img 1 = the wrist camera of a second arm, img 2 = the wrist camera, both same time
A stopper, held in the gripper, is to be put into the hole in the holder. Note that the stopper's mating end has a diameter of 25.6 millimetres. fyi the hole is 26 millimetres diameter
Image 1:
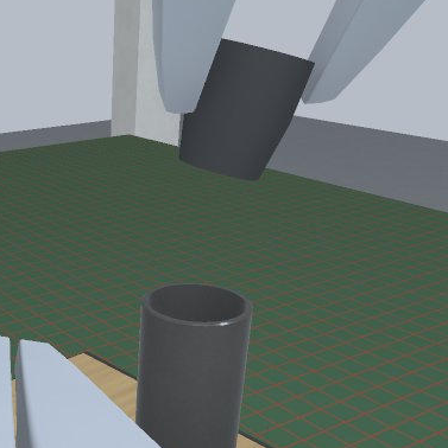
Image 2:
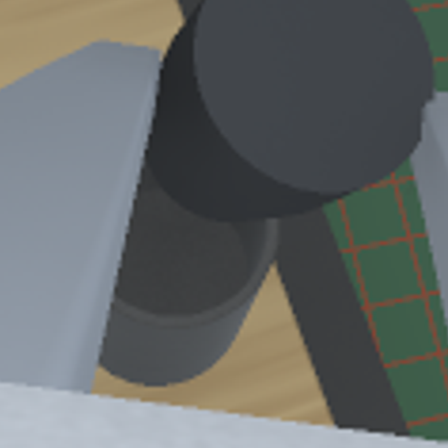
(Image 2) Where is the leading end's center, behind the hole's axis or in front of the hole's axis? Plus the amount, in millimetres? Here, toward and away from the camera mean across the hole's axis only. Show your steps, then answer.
Image 2: leading end at (223, 138), hole at (175, 223)
Image 1: leading end at (218, 168), hole at (196, 302)
Let g be the gap along the axis, d the offset away from image 2's camera, and s the offset to the right in image 2
s ≈ 3.2 mm
In image 2 it looks 11.0 mm out along the axis: 0.26 g + 0.96 d - 0.03 s = 11.0
In image 1 it looks 33.7 mm out along the axis: 0.92 g + 0.37 d + 0.11 s = 33.7
Solving: g = 35.5 mm, d = 2.0 mm
So: 2.0 mm behind
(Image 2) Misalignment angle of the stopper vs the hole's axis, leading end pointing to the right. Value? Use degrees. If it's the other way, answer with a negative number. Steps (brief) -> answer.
Leading end at (223, 138)
20 mm back along its center line: (286, 89)
If it were straight, that would be at (240, 81)
The difference has a component of 46.4 px to the right
At about 9.26 px/mm, that's 46.4 / 9.26 = 5.0 mm
Its top leans asin(5.0 / 20) = 14° that way, so its leading end points to the left
So: -14
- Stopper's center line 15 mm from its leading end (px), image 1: (238, 108)
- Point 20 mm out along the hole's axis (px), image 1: (202, 230)
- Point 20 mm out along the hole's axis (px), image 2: (184, 182)
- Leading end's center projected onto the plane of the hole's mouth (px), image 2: (200, 215)
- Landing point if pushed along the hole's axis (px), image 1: (206, 298)
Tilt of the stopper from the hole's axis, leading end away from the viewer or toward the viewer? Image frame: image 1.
Toward
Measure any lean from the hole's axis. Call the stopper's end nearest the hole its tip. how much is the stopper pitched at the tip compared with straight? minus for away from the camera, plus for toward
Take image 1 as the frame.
+7°
